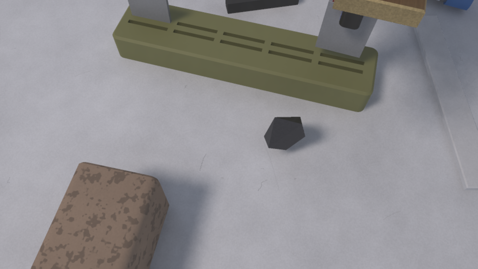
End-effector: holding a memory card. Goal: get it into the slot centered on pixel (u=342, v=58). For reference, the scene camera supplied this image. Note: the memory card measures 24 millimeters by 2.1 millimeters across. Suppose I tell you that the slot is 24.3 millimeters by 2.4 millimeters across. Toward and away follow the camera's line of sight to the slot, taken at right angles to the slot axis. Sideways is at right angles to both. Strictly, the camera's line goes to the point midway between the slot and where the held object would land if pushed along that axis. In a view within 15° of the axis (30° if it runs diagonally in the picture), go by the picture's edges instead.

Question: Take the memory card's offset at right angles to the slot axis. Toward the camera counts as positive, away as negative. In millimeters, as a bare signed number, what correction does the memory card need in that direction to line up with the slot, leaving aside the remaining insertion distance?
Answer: -2.2
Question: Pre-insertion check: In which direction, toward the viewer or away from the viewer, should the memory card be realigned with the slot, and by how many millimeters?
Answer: Away from the viewer, 2.2 mm
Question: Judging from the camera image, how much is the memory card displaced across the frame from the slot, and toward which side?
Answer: 3.8 mm toward the left
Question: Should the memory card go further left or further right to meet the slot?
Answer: right
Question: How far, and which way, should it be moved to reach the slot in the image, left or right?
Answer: 3.8 mm right
